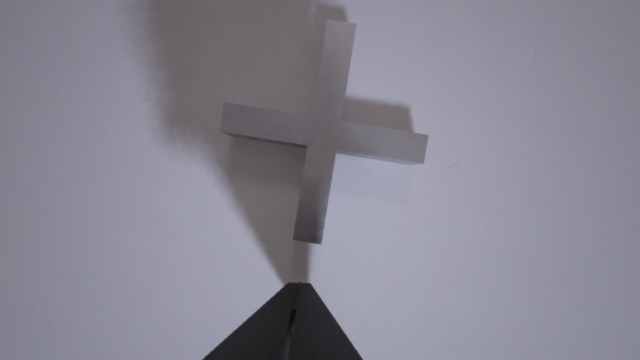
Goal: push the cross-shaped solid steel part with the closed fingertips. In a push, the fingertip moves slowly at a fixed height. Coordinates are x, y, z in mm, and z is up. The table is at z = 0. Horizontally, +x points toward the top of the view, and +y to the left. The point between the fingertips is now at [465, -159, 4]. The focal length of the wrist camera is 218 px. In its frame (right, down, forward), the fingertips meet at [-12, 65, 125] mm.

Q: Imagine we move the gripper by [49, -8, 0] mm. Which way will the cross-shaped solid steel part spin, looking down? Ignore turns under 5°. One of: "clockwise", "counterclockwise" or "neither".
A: neither
